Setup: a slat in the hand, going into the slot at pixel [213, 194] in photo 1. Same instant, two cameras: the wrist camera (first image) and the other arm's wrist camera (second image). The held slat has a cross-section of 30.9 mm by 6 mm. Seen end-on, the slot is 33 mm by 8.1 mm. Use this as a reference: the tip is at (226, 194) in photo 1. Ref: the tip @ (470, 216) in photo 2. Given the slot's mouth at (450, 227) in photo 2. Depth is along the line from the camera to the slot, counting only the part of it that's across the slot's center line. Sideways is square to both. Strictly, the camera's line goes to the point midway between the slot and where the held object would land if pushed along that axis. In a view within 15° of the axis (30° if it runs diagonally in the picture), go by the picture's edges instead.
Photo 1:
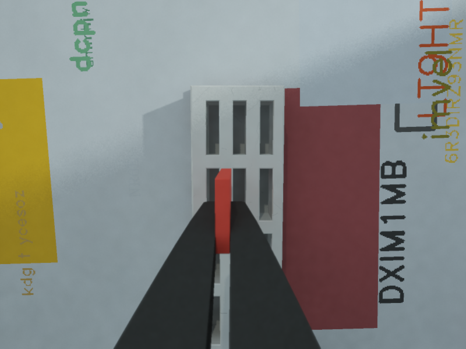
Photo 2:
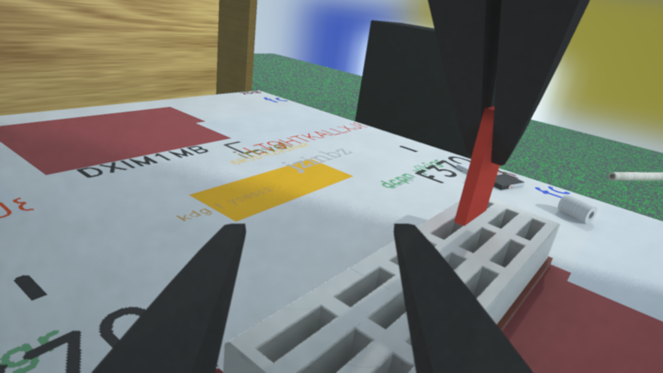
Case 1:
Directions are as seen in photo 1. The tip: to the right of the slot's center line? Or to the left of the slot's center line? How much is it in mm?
9 mm right
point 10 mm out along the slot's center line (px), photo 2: (454, 211)
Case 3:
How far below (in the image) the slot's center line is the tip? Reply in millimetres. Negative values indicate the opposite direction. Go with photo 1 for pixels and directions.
-2
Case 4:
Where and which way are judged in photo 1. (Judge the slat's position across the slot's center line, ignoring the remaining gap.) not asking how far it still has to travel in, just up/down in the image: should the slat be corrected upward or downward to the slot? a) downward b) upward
a
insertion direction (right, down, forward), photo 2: [-0.13, 0.91, 0.39]
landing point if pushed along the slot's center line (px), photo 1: (226, 191)
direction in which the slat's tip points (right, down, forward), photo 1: [0.01, -0.09, 1.00]
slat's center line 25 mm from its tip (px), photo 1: (225, 201)
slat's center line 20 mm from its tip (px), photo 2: (480, 182)
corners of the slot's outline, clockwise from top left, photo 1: (206, 168), (219, 168), (219, 220), (206, 220)
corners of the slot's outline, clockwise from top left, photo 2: (430, 233), (455, 216), (468, 221), (443, 239)
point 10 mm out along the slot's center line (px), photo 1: (211, 197)
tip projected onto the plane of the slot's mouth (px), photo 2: (466, 232)
